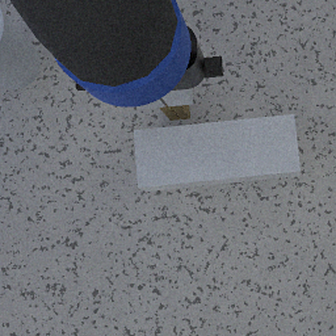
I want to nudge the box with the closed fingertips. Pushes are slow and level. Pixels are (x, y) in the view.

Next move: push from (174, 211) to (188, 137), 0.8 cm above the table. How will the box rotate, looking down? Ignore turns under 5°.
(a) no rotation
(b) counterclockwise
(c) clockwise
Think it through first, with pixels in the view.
In the view, it goes mostly up.
The center of mass is at (218, 153).
The push's line passes left of the center of mass.
Pushing up, left of the center of mass, turns it clockwise.
Answer: c
